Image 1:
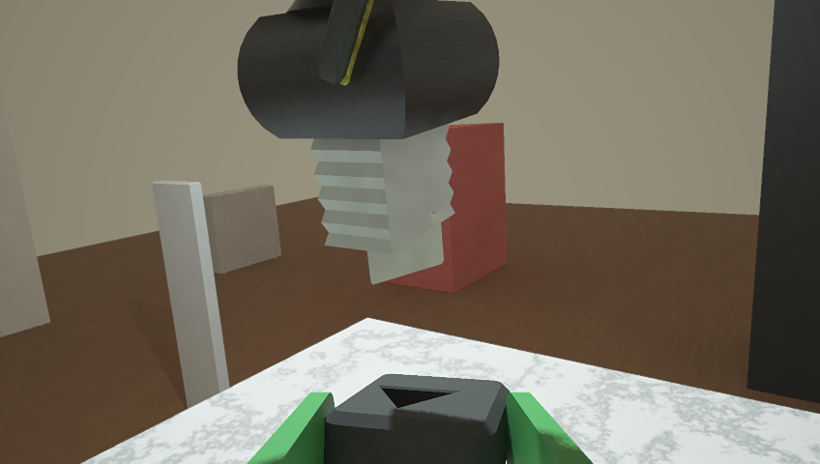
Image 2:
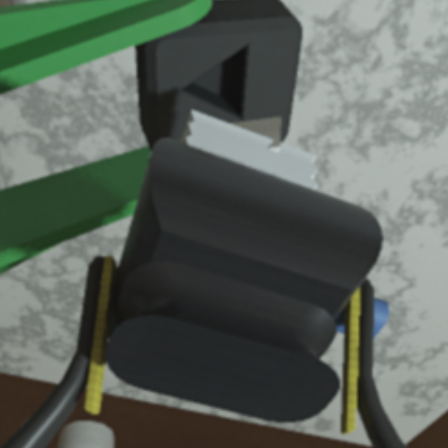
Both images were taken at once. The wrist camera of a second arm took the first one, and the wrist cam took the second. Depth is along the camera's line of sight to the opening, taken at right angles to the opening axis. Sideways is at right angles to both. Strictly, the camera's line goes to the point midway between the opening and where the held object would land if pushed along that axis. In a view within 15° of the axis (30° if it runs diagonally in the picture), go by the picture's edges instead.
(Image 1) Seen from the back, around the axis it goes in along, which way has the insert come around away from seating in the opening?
Clockwise
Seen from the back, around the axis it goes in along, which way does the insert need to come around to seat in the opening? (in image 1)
Counterclockwise
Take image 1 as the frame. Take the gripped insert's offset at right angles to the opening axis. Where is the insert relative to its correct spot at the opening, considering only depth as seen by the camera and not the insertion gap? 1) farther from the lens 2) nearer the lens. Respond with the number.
2
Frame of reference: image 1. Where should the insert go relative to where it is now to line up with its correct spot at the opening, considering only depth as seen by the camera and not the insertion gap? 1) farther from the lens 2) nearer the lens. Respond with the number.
1
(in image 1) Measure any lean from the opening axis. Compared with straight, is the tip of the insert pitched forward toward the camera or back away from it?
The tip is pitched back away from the camera.
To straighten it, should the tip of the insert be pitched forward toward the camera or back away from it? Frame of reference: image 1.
The tip should be pitched forward toward the camera.
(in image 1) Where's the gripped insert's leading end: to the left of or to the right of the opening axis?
left
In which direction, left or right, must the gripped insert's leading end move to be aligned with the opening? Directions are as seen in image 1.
right
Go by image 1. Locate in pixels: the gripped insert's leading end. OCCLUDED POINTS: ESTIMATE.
(397,267)
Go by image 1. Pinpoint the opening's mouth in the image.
(412,394)
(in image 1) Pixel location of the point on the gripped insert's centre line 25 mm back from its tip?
(386,162)
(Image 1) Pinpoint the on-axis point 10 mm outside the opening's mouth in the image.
(412,352)
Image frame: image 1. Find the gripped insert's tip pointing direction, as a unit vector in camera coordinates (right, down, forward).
[0.09, 0.94, 0.32]
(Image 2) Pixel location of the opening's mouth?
(224,86)
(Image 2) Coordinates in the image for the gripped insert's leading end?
(243,142)
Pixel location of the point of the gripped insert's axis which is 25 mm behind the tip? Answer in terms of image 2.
(237,209)
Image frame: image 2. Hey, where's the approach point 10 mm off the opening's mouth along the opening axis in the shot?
(235,105)
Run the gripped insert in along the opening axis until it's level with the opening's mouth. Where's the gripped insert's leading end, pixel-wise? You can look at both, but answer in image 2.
(205,79)
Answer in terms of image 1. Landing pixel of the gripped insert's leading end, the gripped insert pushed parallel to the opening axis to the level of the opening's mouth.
(396,398)
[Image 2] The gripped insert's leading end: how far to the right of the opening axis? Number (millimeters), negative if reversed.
-3.1
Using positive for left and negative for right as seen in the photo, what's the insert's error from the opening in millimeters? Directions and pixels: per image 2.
+3.1 mm
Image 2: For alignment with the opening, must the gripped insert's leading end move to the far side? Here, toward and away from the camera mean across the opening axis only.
yes
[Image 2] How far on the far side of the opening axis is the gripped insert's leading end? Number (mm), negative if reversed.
-4.8
